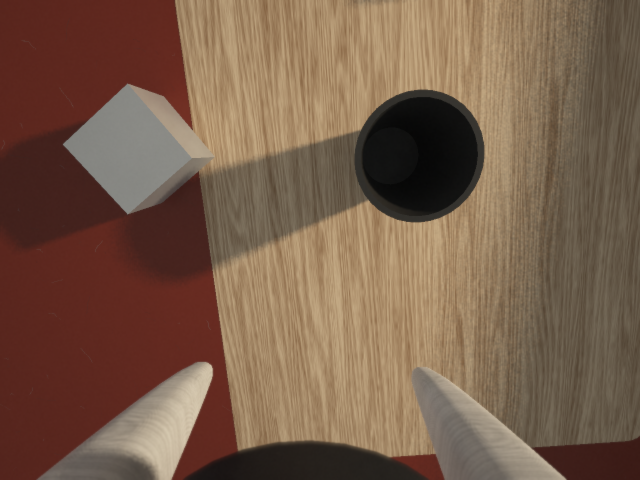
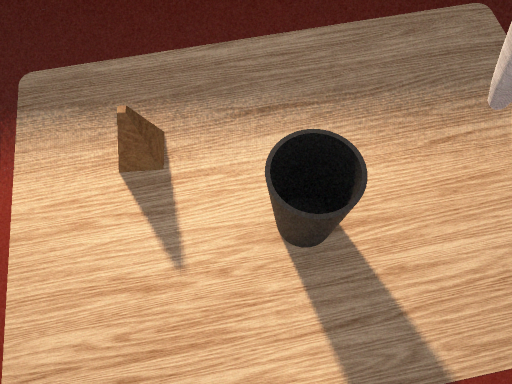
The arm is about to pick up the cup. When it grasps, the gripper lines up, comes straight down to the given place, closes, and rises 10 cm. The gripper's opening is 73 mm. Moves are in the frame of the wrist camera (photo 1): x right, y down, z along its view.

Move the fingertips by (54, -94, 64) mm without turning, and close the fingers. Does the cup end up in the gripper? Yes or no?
Yes

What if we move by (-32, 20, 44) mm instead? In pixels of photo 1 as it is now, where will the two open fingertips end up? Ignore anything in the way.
(171, 382) and (324, 386)

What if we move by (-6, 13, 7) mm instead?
(202, 398) and (392, 402)

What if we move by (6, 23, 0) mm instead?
(229, 434) and (428, 438)

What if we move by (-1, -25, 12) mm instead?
(219, 298) and (402, 303)
